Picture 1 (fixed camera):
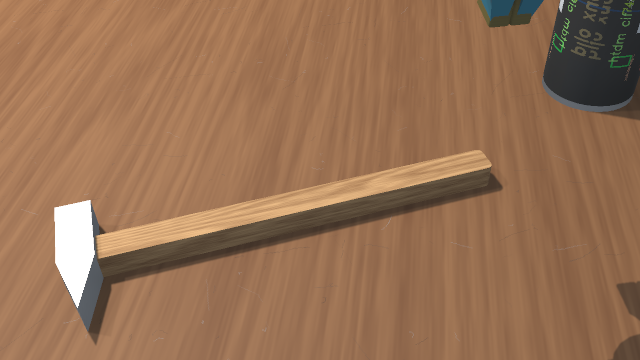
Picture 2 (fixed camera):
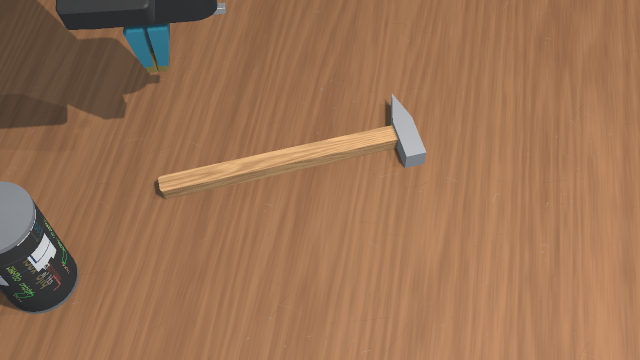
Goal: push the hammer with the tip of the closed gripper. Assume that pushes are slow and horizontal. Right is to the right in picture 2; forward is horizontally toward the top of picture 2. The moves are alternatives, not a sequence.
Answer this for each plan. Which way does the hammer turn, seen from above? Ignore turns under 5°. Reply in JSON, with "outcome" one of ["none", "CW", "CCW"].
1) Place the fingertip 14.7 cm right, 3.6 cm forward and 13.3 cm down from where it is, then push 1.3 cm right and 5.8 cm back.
{"outcome": "CCW"}
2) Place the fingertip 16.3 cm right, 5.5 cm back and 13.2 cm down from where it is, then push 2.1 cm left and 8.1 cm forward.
{"outcome": "CW"}
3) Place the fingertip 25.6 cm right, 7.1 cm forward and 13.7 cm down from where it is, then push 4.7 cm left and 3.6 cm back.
{"outcome": "CCW"}
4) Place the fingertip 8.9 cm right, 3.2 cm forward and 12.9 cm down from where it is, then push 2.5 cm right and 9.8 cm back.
{"outcome": "CCW"}
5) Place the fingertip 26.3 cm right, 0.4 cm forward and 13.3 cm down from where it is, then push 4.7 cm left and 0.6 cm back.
{"outcome": "CW"}
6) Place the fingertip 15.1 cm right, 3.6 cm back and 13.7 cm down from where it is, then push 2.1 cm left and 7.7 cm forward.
{"outcome": "CW"}
